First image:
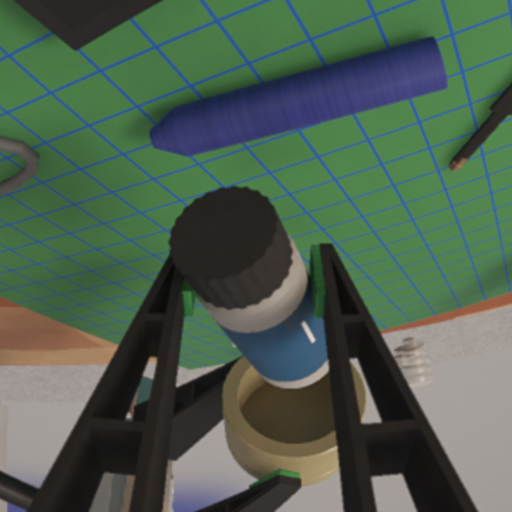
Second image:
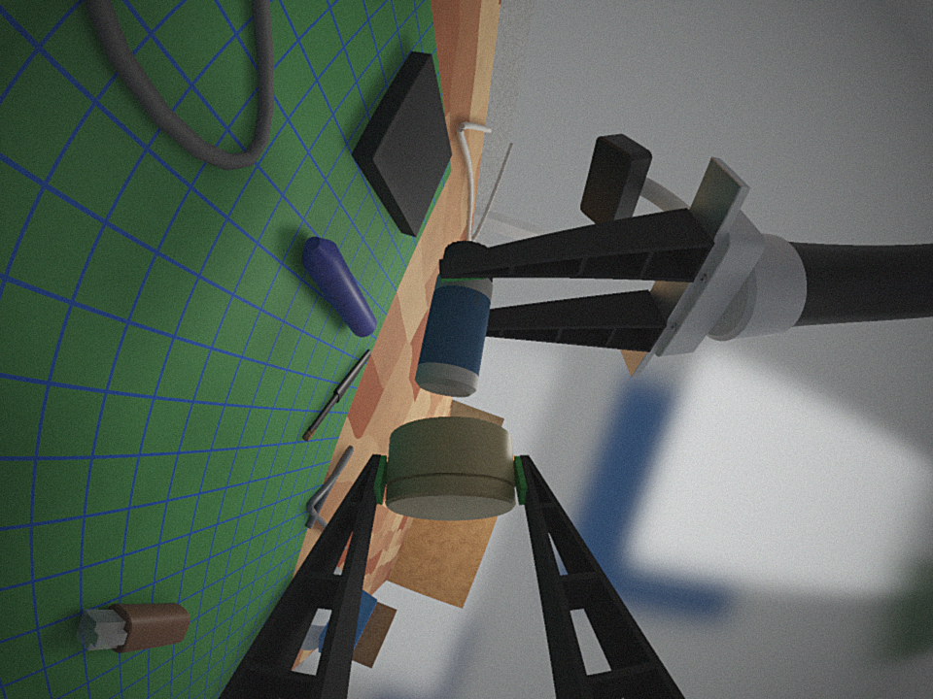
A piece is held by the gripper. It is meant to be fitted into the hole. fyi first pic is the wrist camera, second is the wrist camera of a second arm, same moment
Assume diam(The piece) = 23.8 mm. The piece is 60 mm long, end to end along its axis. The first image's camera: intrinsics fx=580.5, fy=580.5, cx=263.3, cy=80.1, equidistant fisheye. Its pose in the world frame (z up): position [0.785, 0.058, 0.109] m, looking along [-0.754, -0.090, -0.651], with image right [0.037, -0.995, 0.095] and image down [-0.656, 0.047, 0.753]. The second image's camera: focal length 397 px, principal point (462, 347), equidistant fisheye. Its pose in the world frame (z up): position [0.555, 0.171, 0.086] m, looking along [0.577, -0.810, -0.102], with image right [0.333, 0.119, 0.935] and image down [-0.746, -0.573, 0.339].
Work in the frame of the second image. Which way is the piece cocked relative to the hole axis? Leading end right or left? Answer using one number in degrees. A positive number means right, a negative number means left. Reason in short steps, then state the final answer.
Leading end at (444, 390)
30 mm back along its center line: (458, 318)
If it were straight, that would be at (445, 328)
The difference has a component of 12.2 px right
At about 2.44 px/mm, that's 12.2 / 2.44 = 5.0 mm
Its rear end leans asin(5.0 / 30) = 10° that way, so its leading end points left
Answer: -10

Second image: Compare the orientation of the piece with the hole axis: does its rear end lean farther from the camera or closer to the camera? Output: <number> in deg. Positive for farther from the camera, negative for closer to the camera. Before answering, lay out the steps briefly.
Leading end at (444, 390)
30 mm back along its center line: (458, 318)
If it were straight, that would be at (445, 328)
The difference has a component of 13.2 px closer to the camera
At about 1.52 px/mm, that's 13.2 / 1.52 = 8.7 mm
Its rear end leans asin(8.7 / 30) = 17° that way, so its leading end points farther from the camera
Answer: -17

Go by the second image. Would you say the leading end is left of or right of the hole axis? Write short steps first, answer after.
Leading end at (444, 390), hole at (450, 441)
Gap along the axis ≈ 20.6 mm
Pushed straight in, it lands at (443, 441)
Its miss has a component of 6.9 px left
Scale that way ≈ 2.83 px/mm
Offset = 6.9 / 2.83 = 2.4 mm
Answer: left

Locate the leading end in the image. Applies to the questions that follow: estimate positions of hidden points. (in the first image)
(296, 351)

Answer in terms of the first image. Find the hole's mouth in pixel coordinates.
(294, 394)

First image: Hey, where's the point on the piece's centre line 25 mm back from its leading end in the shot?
(271, 311)

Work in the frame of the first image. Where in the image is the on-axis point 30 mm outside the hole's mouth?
(299, 338)

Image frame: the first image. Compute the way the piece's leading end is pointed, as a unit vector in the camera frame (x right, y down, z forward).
[0.28, 0.74, 0.61]

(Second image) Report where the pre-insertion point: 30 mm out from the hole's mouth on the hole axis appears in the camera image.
(450, 369)

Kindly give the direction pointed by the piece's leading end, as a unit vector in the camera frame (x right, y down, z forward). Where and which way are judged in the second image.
[-0.17, 0.93, -0.31]

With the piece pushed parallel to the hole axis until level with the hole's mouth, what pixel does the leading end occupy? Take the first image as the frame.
(293, 388)
